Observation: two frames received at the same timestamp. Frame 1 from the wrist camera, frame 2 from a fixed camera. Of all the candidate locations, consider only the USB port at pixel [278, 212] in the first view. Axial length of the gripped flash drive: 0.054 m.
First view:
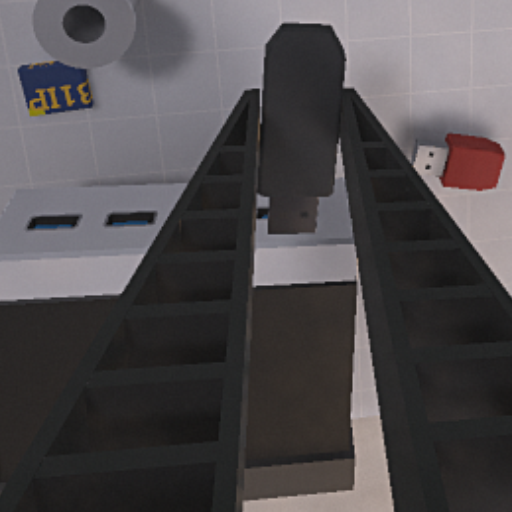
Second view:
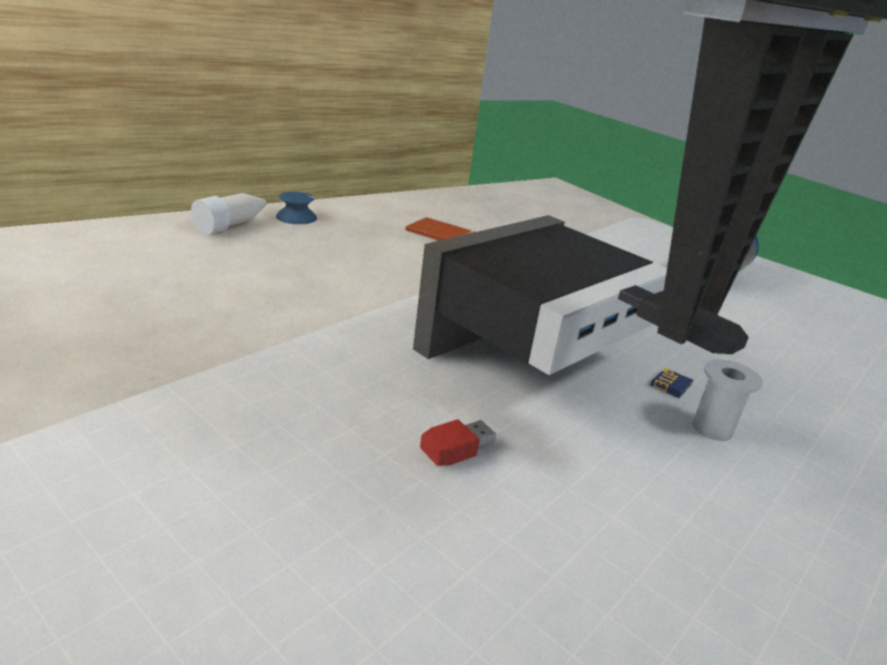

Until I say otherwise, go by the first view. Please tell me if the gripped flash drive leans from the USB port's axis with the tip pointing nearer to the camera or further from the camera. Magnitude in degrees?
0.0°

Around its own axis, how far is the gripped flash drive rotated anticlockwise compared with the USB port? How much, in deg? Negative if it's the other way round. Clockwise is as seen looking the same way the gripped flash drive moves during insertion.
0.0

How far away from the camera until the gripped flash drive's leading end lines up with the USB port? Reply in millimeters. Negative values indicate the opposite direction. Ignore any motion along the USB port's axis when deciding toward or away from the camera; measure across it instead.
28.3

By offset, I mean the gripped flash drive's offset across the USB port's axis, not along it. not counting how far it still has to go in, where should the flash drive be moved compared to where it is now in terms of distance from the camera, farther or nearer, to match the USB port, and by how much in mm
farther, 28.3 mm

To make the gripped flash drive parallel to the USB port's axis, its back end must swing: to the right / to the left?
Left
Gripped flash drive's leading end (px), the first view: x=291, y=228
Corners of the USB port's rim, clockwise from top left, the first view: x=256, y=208, x=299, y=206, x=300, y=217, x=256, y=219
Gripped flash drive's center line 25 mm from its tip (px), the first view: x=298, y=139
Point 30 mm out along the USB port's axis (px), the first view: x=279, y=121
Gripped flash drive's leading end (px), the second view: x=626, y=291
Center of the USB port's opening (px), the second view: x=586, y=331
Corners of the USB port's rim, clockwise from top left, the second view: x=579, y=329, x=595, y=322, x=592, y=332, x=577, y=339
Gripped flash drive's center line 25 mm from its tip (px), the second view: x=675, y=315
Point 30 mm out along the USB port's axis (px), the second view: x=640, y=358
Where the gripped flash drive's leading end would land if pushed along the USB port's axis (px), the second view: x=596, y=278
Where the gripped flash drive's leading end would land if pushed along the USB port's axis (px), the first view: x=290, y=282
